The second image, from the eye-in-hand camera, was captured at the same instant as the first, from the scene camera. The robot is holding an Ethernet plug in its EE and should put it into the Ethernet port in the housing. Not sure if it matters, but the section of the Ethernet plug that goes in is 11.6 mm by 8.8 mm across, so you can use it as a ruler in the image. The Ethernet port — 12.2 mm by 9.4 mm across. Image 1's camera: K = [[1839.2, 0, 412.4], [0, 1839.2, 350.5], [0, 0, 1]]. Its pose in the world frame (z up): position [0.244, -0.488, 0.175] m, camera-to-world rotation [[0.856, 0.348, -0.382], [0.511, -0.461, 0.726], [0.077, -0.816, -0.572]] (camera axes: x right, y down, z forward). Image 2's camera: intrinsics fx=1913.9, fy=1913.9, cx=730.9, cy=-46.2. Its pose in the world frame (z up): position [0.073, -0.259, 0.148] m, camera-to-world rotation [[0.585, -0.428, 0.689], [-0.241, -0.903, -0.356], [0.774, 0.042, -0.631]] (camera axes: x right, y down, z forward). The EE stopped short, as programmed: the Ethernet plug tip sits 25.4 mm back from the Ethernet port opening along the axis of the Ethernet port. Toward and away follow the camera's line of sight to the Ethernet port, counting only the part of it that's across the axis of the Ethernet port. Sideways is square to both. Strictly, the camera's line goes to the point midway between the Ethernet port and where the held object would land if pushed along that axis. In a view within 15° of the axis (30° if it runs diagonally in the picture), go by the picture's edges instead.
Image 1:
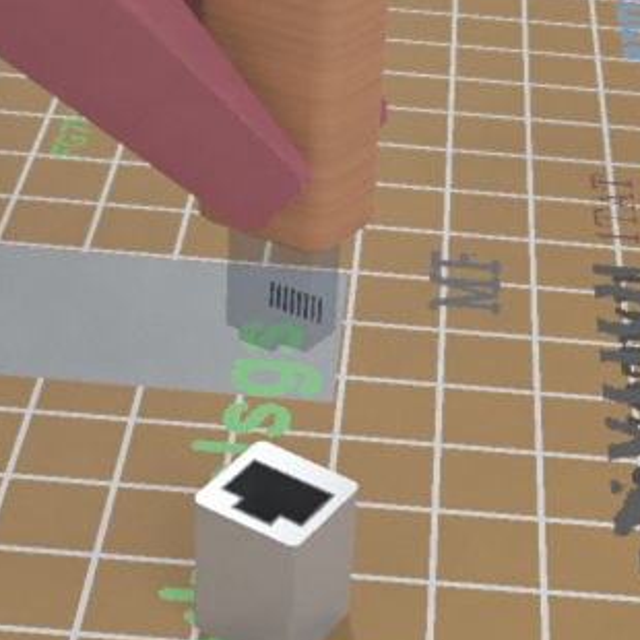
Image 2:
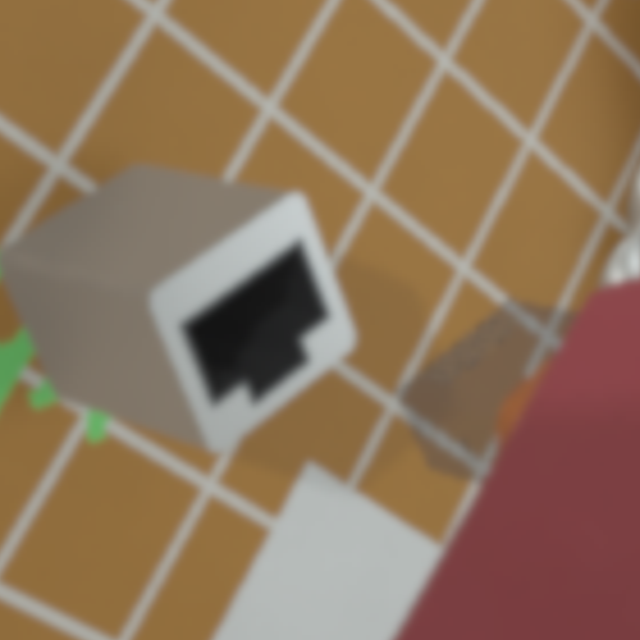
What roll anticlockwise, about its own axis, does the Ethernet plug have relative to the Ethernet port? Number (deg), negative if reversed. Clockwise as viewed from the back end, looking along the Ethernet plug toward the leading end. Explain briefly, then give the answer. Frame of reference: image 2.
Across its leading end, its midline runs from (410, 431) to (523, 336)
Matched to the Ethernet port, that would run from (409, 429) to (523, 337)
So it's rolled about 1° anticlockwise
Final answer: 1
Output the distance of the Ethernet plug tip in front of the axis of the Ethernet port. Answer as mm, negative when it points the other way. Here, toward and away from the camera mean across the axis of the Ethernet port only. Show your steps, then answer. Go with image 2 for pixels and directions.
Image 2: leading end at (468, 382), Ethernet port at (257, 320)
Image 1: leading end at (280, 328), Ethernet port at (277, 492)
Let g be the gap along the axis, d the offset away from image 2's camera, and s the offset downward in image 2
s ≈ 0.4 mm
In image 2 it looks 15.6 mm out along the axis: 0.63 g + 0.78 d = 15.6
In image 1 it looks 19.9 mm out along the axis: 0.77 g - 0.62 d - 0.13 s = 19.9
Solving: g = 25.5 mm, d = -0.6 mm
Final answer: 0.6
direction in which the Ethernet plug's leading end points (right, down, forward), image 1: [-0.08, 0.87, 0.49]
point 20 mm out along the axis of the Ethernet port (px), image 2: (424, 364)
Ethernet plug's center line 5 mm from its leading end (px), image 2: (512, 392)
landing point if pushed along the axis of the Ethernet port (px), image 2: (251, 324)
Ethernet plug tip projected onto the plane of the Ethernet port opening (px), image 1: (273, 489)
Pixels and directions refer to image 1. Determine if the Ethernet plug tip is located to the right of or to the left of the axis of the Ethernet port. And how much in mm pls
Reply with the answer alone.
0.5 mm left
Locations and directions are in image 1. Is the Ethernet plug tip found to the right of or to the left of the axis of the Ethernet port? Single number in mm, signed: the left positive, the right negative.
0.5
